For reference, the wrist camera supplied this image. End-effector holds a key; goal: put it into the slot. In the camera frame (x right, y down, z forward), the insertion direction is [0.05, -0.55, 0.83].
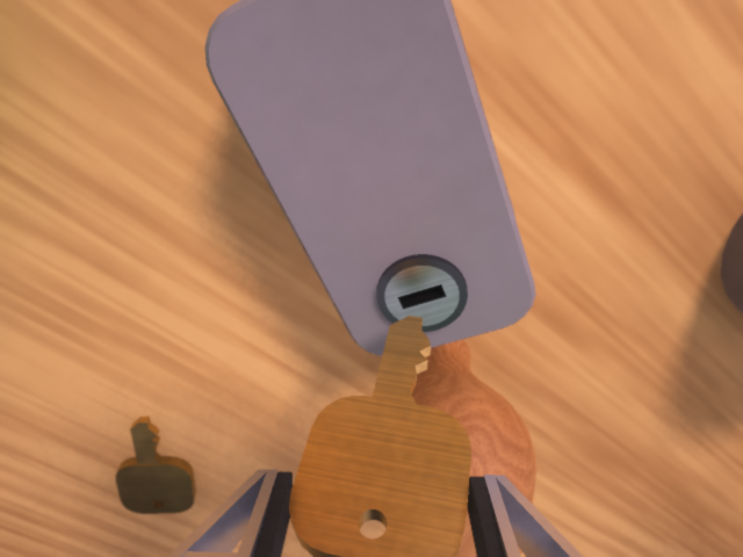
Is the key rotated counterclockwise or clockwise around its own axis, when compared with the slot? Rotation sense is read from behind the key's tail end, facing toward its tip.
clockwise
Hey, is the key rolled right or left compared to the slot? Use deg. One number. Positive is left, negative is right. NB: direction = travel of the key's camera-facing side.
-22
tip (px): [415, 321]
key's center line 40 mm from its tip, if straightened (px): [419, 515]
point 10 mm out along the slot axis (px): [423, 328]
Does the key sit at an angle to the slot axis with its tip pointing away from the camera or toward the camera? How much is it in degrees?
toward, 11°
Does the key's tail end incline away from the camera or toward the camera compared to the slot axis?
away
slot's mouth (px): [421, 296]
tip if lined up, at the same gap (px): [422, 319]
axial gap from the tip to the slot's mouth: 7.3 mm
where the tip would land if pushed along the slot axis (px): [415, 298]
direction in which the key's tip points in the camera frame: [0.21, -0.70, 0.69]
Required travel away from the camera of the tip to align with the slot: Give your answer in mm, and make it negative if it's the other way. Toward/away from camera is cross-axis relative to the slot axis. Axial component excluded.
-0.4
